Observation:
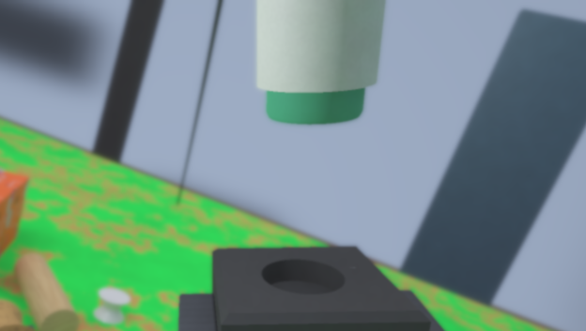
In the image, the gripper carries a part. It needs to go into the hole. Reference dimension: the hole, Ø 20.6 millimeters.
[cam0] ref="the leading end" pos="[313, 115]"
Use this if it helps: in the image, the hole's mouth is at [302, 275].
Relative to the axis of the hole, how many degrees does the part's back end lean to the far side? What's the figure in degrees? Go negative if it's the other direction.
-6
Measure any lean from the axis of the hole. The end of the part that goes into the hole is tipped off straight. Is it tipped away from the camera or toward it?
away
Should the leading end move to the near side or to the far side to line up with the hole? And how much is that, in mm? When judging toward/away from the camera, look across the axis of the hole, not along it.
far side, 4.6 mm
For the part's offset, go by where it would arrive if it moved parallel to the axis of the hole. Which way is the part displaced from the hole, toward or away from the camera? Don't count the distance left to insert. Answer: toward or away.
toward
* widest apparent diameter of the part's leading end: 92 px
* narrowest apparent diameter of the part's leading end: 18 px
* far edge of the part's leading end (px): [313, 107]
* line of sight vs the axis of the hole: 65°
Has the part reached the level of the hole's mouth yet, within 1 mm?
no
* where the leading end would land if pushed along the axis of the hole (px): [301, 283]
